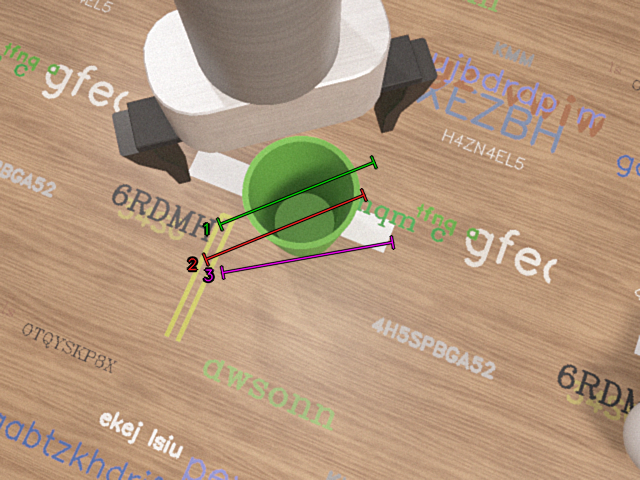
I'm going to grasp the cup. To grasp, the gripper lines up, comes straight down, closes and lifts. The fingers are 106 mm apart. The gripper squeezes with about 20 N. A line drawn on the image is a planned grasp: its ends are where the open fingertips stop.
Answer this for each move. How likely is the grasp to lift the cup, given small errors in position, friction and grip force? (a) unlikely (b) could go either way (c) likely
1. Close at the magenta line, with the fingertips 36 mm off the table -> a
